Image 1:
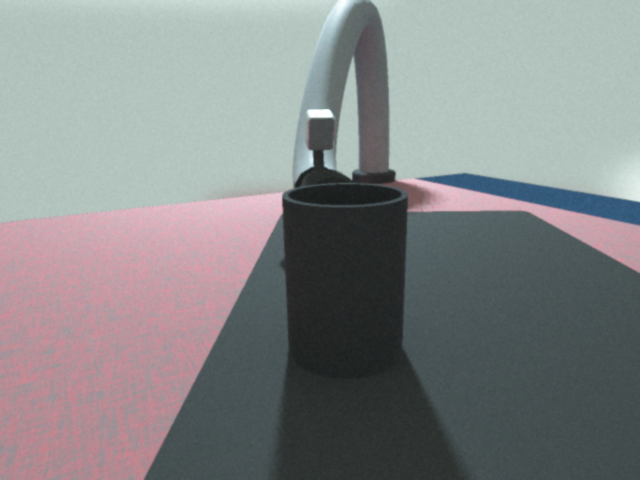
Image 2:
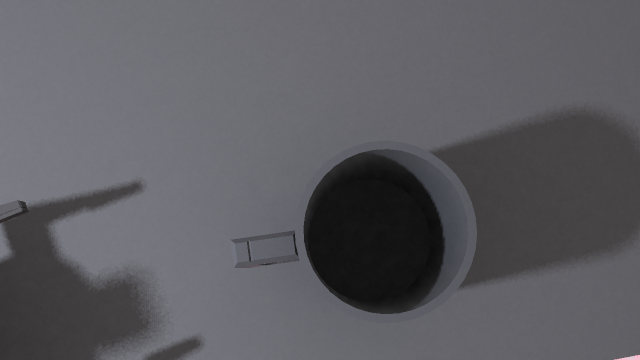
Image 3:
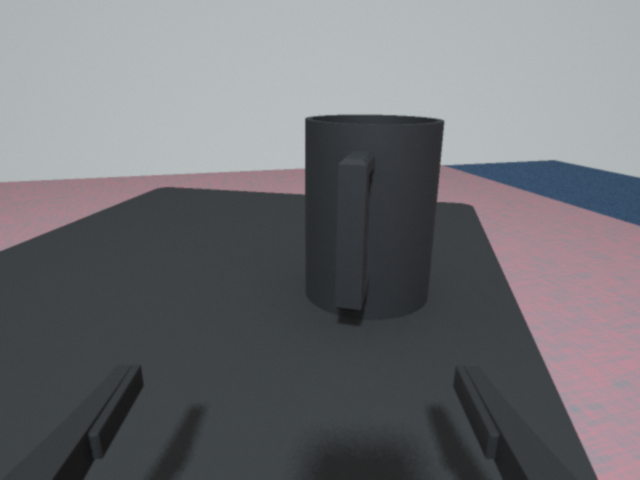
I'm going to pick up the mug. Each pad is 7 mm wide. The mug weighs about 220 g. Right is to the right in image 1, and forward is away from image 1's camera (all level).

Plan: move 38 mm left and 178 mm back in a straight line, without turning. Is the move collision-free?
No.
